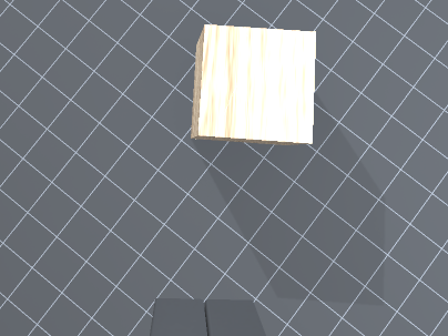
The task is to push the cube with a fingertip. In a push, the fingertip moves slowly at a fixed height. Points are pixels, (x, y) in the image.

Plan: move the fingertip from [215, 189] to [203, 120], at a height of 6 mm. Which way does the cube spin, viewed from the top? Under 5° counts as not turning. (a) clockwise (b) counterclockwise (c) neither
a
